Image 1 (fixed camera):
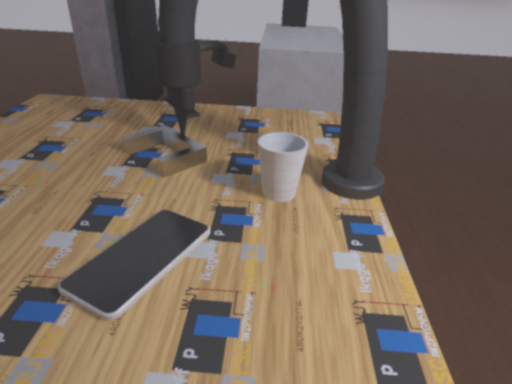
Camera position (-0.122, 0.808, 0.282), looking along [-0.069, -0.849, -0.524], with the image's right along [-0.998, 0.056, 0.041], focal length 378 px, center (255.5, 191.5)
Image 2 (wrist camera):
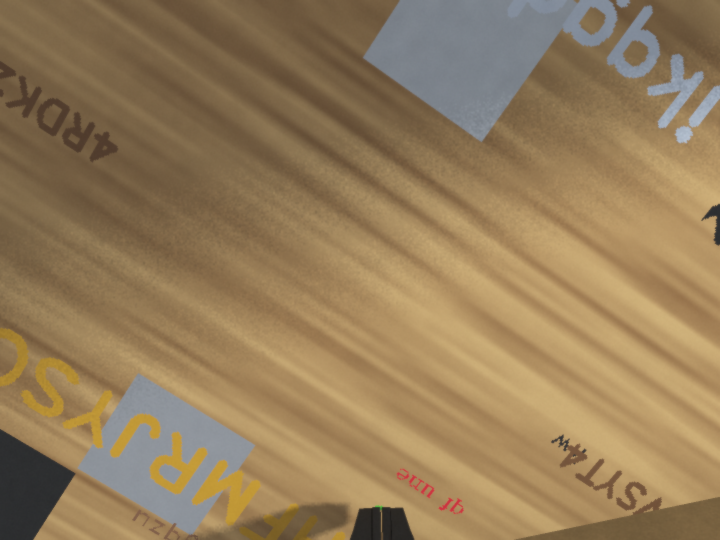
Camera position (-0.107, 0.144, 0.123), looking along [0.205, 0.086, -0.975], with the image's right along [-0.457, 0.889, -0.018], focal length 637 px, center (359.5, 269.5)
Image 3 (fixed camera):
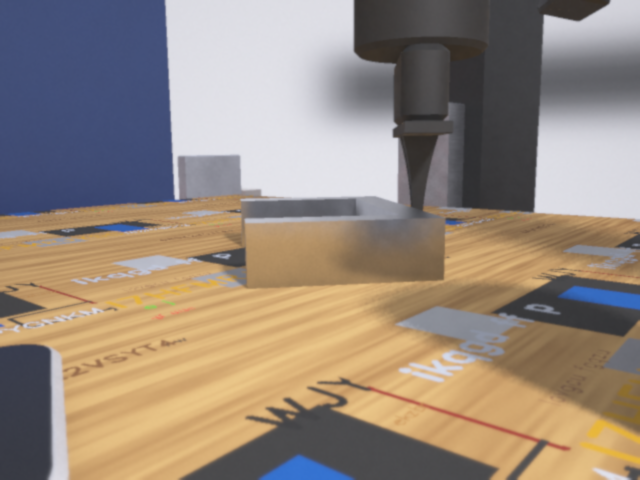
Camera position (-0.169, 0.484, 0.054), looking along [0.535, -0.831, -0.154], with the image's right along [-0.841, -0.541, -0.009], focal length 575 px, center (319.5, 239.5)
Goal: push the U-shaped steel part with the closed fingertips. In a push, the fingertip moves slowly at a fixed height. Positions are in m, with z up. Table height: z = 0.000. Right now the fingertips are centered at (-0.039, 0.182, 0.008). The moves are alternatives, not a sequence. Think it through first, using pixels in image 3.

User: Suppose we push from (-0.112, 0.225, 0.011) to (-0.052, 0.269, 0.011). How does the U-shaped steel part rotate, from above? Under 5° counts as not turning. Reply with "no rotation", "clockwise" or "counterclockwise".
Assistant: Center of mass: (347, 232)
Path: (531, 247) to (363, 250)
Looking along the push, its line passes 0.043 m left of the center of mass.
Pushing on the left turns it clockwise.
Answer: clockwise

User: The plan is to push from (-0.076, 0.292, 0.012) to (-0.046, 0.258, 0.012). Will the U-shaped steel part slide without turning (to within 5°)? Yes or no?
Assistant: Center of mass: (347, 232)
Path: (391, 263) to (364, 244)
Looking along the push, its line passes 0.001 m right of the center of mass.
That leaves almost no lever to turn it.
Answer: Yes

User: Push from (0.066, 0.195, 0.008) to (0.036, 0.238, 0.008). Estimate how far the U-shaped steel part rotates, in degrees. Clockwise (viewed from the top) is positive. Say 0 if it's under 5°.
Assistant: Center of mass: (347, 232)
Path: (257, 223) to (251, 234)
Looking along the push, its line passes 0.051 m right of the center of mass.
Pushing on the right turns it counterclockwise.
Answer: -13
